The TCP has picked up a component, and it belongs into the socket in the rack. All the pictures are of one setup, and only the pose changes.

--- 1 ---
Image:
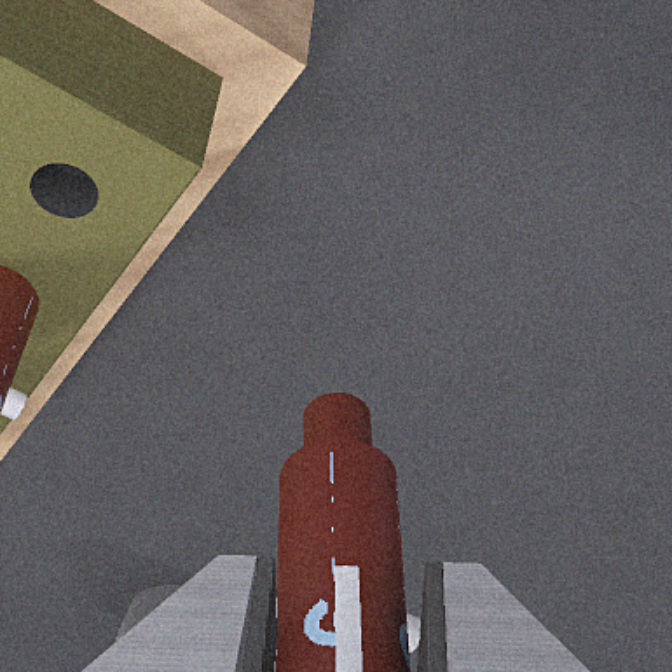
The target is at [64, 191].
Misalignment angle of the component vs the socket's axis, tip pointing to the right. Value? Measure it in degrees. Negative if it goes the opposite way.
-4
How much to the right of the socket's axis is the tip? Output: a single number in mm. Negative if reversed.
+34
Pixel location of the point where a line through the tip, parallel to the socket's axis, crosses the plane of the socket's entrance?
[347, 251]

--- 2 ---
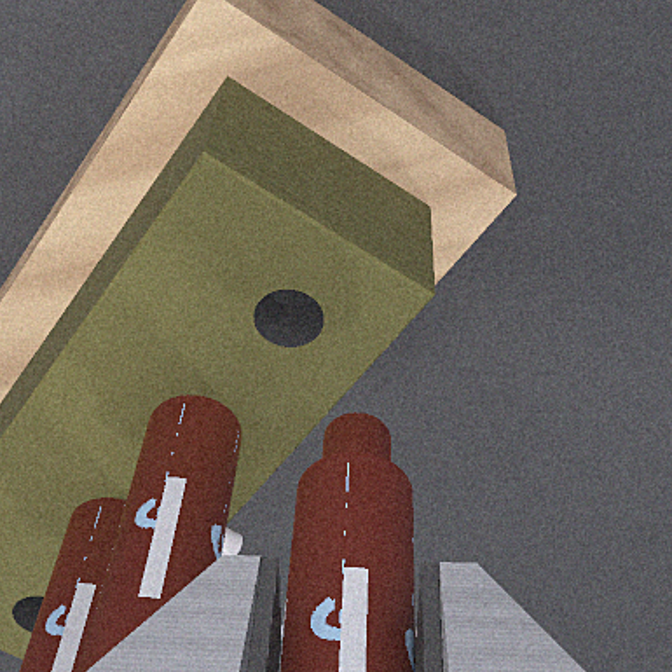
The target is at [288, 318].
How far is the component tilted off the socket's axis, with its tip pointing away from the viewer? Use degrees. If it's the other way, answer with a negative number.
-2
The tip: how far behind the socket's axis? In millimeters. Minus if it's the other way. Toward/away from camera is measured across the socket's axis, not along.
+4
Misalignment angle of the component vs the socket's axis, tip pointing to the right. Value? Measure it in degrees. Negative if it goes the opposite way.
0
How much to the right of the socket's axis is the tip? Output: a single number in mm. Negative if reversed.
+8
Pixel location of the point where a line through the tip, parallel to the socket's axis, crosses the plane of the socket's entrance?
[360, 353]

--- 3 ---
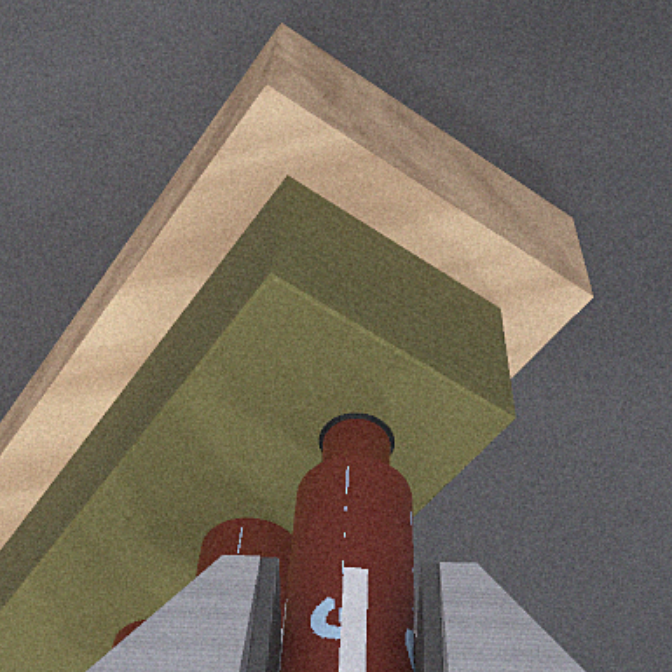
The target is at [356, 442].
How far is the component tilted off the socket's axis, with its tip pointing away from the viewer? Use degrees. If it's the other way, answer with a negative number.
0
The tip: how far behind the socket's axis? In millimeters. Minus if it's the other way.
0
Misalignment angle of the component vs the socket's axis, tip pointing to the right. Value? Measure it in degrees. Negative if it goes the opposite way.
0
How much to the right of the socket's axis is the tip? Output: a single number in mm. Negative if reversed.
0
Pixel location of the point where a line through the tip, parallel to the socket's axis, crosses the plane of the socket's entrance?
[356, 442]

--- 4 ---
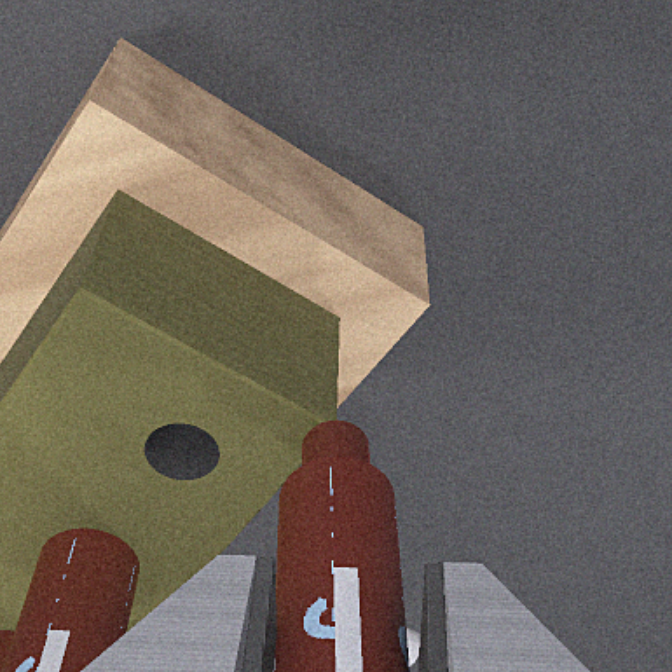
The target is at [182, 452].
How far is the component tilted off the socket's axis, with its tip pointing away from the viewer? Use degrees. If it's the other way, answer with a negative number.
+1
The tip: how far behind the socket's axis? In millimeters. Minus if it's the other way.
-4
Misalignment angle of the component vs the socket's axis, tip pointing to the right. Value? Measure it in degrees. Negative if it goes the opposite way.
-2
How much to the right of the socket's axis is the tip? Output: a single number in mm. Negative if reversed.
+16
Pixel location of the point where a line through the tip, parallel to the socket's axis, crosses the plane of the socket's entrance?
[335, 440]

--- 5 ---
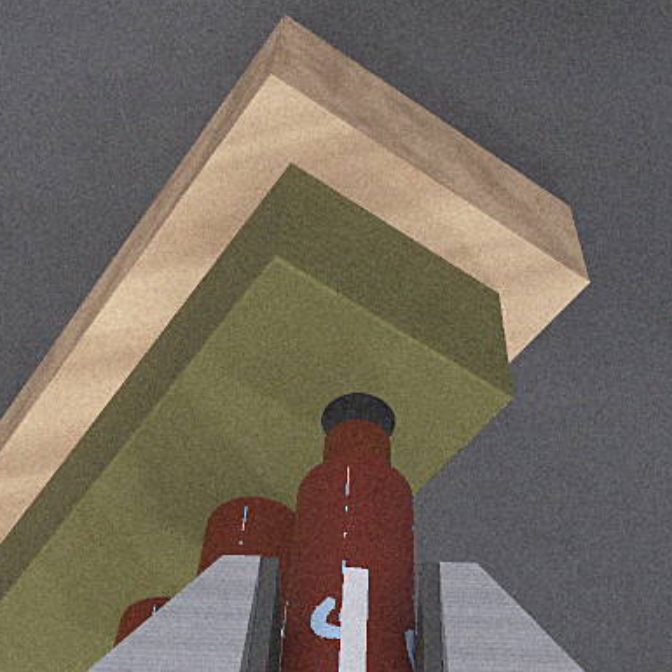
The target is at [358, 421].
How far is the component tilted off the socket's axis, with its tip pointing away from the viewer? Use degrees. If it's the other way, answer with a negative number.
0
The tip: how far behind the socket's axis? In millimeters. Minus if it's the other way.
0
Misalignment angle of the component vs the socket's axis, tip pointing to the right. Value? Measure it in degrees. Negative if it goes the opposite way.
0
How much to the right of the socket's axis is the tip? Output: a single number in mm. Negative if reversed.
0
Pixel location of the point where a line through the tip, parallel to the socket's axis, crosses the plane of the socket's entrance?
[358, 420]

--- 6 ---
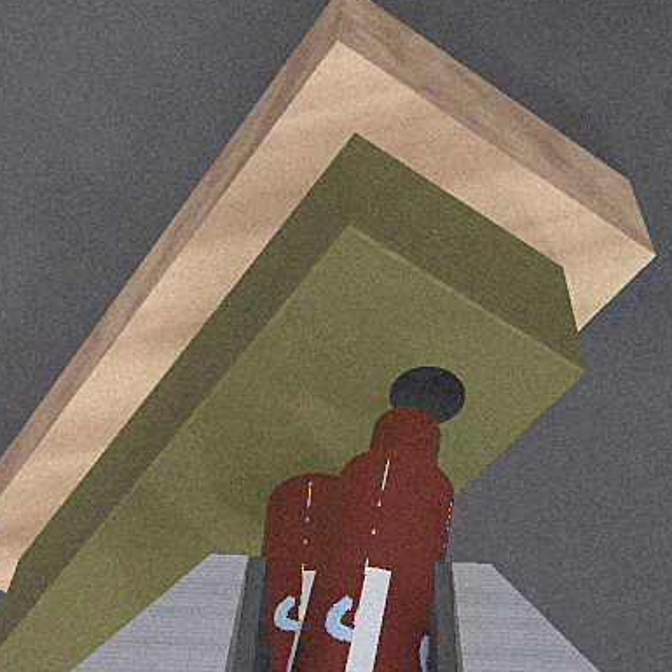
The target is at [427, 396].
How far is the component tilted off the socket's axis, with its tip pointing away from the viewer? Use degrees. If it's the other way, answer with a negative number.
-3
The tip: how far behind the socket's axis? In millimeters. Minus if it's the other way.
+2
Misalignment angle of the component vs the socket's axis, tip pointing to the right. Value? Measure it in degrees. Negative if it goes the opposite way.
+9
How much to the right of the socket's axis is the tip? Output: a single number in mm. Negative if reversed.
-2
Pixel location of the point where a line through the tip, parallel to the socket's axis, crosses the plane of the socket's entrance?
[407, 408]

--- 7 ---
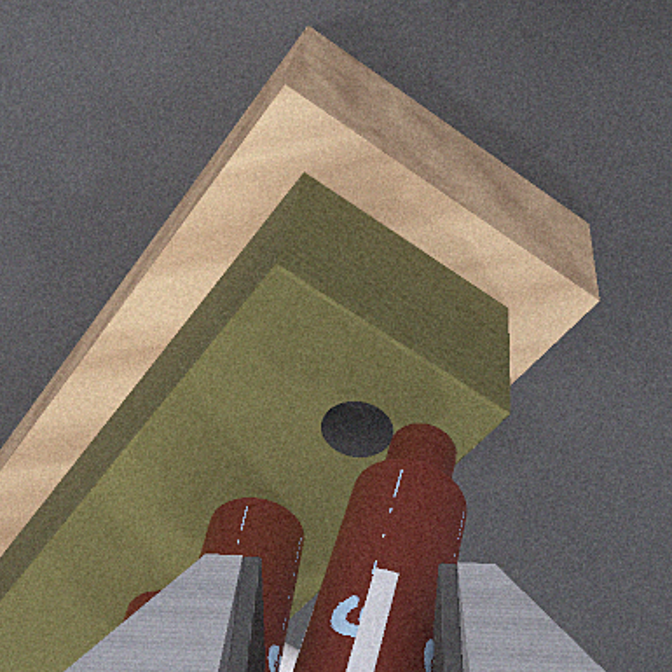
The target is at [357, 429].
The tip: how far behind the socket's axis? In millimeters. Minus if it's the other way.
-3
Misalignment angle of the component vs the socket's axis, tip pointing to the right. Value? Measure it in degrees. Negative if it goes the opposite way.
+7
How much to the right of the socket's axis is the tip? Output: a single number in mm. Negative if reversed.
+7
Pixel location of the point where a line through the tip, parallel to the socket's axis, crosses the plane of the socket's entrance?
[426, 419]

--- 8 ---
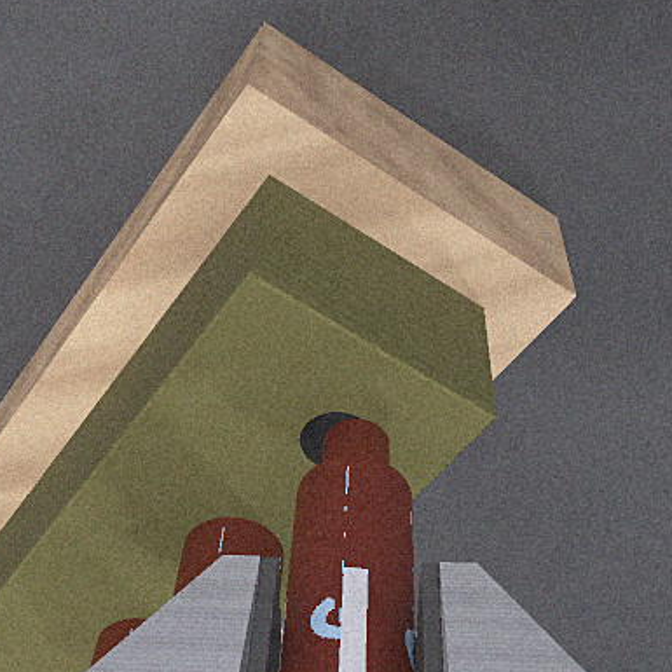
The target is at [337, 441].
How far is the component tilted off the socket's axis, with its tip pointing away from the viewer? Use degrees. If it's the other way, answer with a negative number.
0
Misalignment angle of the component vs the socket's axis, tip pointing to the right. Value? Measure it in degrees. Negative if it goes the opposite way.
0
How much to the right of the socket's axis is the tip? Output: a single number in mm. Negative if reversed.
+2
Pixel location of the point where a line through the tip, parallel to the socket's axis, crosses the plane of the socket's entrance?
[356, 442]
